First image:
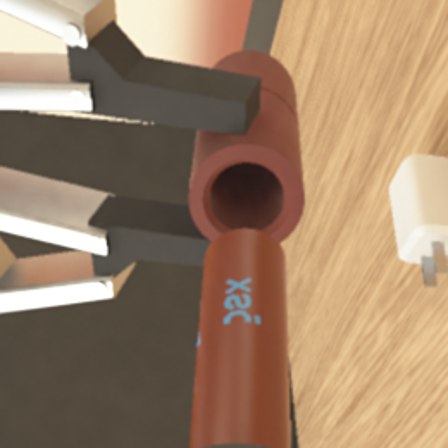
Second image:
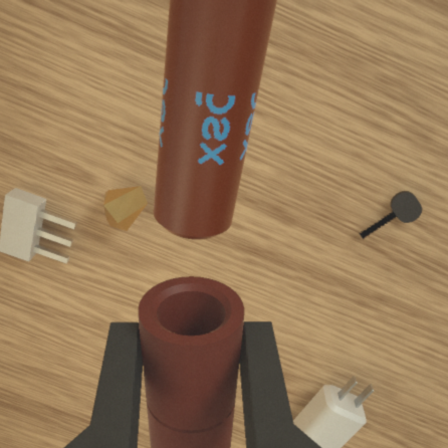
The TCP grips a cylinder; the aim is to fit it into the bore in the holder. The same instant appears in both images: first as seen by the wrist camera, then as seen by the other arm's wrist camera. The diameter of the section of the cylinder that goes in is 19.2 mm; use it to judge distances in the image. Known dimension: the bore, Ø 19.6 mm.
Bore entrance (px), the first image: [246, 201]
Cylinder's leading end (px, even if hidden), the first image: [245, 257]
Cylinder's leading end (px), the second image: [191, 222]
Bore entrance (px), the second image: [191, 307]
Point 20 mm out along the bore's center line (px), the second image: [191, 247]
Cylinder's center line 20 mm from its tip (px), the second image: [203, 142]
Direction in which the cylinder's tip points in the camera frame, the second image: [-0.12, 0.76, 0.64]
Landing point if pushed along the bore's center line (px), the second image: [191, 307]
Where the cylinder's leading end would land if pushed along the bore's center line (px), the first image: [246, 201]

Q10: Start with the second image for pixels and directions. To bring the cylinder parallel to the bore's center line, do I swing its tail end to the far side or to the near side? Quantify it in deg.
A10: 0°

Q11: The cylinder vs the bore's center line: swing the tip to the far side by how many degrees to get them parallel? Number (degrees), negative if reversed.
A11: 0

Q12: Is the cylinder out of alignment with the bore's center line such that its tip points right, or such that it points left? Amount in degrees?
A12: Left, 7°

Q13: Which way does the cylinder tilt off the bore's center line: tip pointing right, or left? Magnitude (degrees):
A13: Left, 7°

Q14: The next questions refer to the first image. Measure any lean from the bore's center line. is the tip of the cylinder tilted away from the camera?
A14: no

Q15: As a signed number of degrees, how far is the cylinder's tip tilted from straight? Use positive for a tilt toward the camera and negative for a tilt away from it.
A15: +7°
